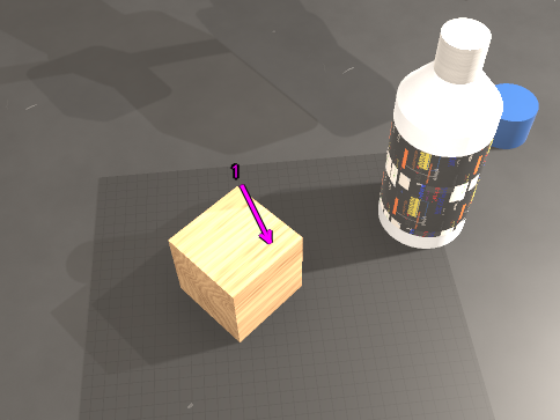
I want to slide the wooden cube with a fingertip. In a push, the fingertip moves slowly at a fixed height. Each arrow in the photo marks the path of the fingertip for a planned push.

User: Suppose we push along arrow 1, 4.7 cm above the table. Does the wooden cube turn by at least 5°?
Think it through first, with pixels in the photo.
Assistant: The push goes from (242, 186) to (269, 241).
In the photo, it goes mostly down.
The center of mass is at (238, 264). Projected to the push's height, it's at (236, 250).
The push's line passes right of the center of mass.
Pushing down, right of the center of mass, turns it clockwise.
Answer: Yes
